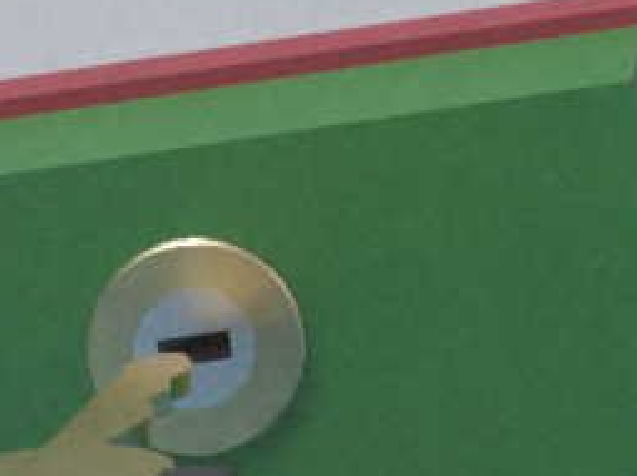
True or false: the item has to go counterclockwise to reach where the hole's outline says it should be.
True.
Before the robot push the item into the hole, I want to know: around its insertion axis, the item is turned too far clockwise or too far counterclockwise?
Too far clockwise
